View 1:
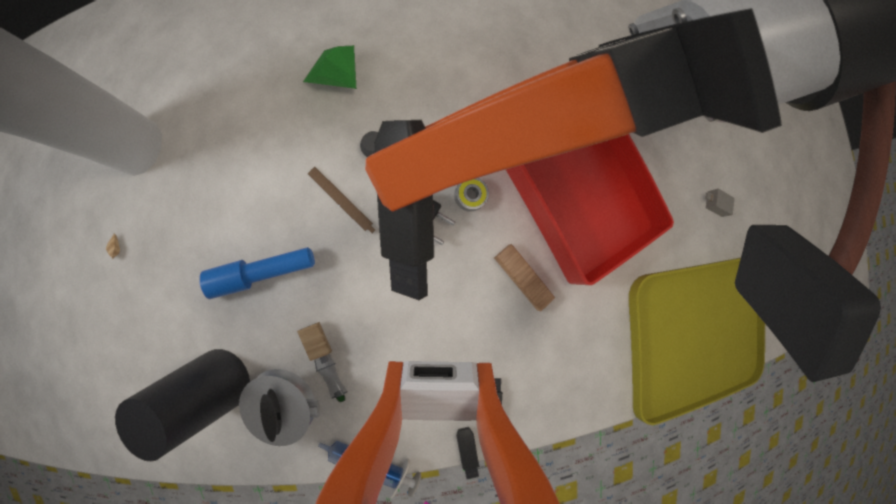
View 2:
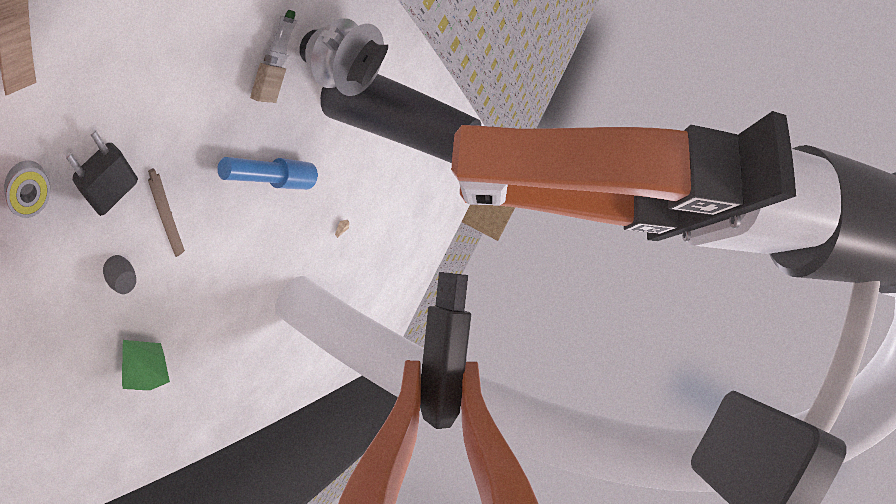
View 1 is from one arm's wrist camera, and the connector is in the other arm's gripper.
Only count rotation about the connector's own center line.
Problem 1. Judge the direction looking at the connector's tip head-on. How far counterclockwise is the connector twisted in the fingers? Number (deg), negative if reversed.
+30

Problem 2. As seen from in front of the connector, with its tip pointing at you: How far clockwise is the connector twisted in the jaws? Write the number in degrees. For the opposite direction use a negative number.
-30
